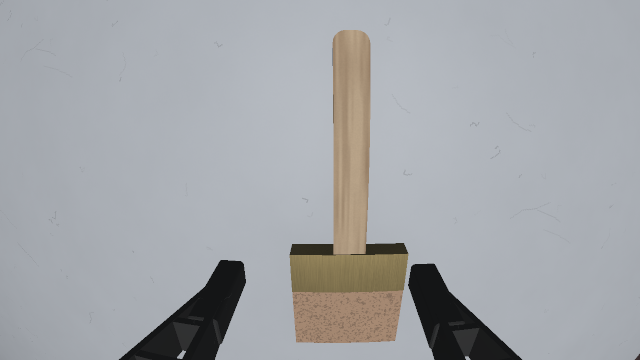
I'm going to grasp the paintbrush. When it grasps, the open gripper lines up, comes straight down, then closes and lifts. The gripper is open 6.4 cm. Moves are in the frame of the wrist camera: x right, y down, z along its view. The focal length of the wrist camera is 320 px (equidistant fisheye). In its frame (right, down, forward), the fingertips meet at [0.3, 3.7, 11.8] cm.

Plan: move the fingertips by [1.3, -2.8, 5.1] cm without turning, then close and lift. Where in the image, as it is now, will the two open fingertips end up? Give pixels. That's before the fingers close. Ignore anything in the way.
[288, 195] and [407, 196]

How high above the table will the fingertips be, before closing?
0.8 cm

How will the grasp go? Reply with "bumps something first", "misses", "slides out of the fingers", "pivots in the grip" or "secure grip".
secure grip

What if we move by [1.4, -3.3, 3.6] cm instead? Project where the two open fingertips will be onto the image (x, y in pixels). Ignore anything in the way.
[287, 186] and [417, 188]

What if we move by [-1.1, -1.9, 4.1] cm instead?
[242, 213] and [368, 216]
